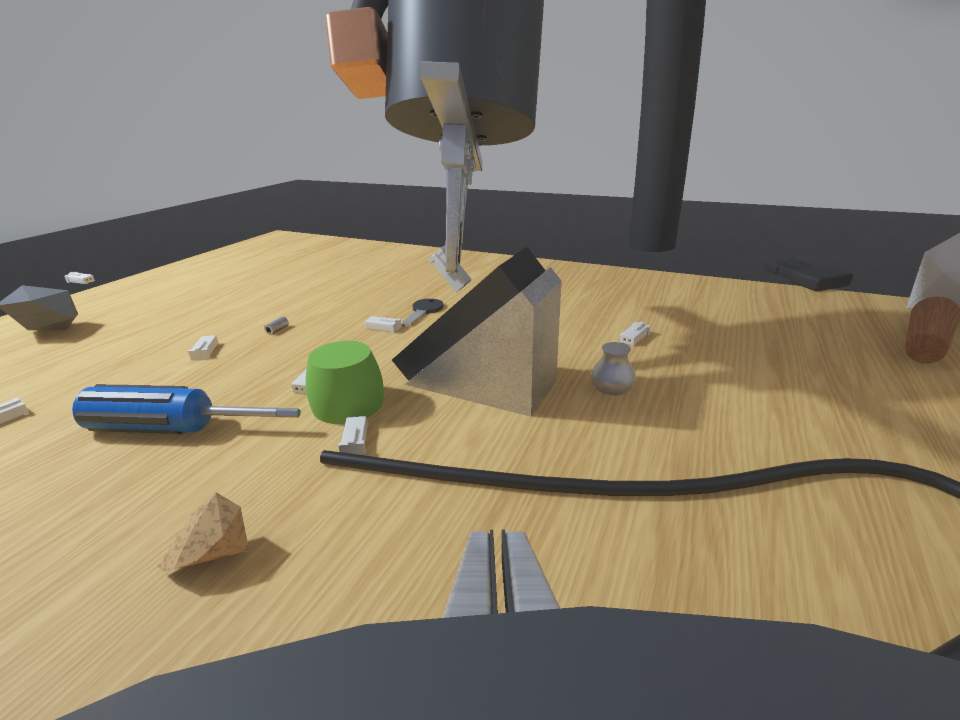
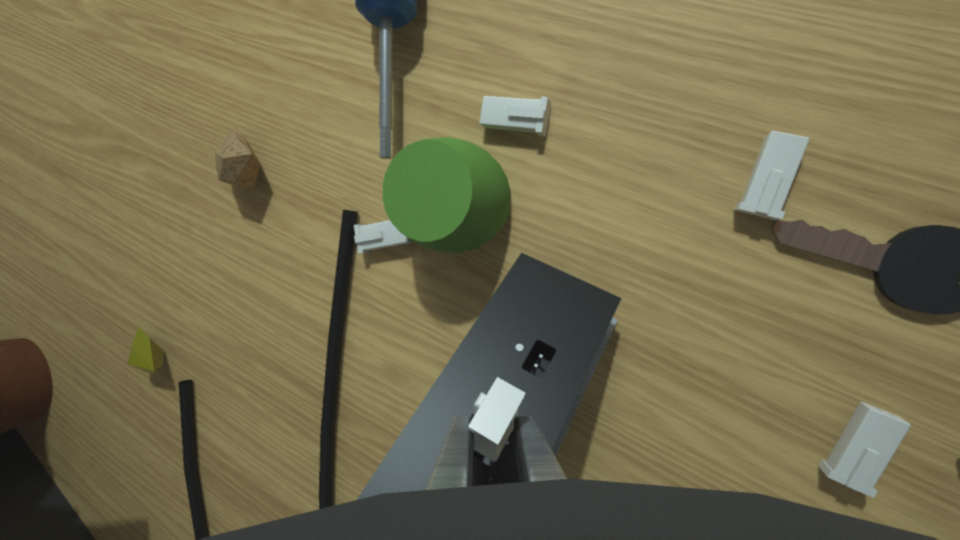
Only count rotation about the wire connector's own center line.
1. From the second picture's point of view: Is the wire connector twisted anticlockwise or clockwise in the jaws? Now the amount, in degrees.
clockwise, 31 degrees
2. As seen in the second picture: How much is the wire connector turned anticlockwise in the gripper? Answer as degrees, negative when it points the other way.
-31
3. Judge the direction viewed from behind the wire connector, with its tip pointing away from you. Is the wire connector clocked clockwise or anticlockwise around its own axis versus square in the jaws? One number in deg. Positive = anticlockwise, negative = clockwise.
-31
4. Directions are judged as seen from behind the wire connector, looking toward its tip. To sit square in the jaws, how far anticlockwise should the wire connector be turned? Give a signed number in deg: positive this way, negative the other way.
+31
